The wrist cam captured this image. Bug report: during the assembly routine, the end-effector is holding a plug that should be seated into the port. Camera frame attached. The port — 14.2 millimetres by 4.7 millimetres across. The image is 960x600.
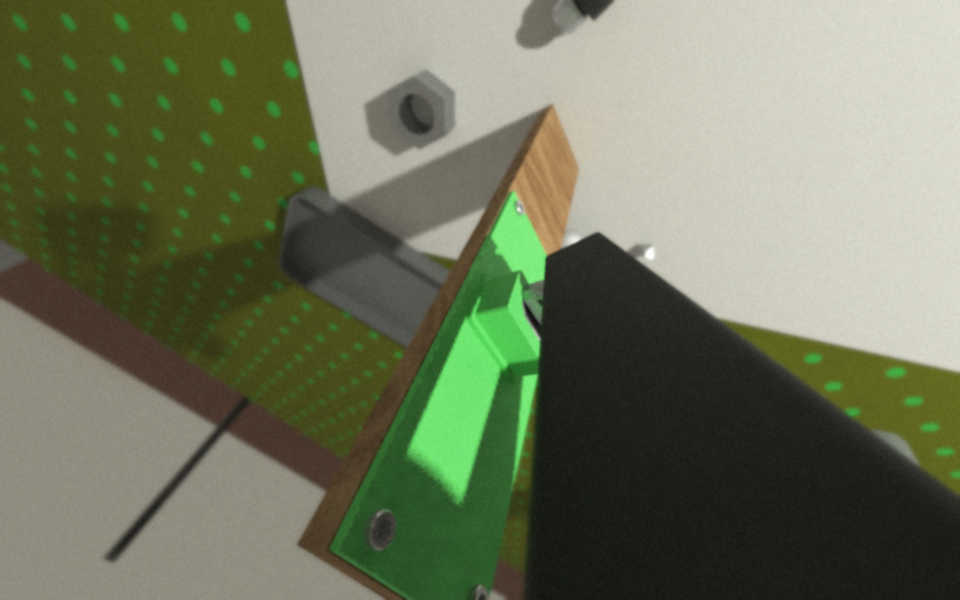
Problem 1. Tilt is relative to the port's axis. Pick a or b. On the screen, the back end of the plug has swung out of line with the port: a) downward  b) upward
b
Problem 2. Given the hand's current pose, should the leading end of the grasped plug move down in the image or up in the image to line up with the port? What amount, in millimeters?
3.6 mm down
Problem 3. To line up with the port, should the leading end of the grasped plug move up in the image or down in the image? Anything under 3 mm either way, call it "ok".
Down
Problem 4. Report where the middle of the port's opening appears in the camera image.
(534, 321)
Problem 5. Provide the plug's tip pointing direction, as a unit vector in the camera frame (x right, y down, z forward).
[-0.80, 0.26, 0.54]
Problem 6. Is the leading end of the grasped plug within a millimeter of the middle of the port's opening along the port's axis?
Yes
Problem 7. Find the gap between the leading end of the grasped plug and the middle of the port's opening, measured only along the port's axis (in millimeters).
0.5
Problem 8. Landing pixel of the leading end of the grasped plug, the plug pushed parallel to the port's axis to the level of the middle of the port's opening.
(532, 309)
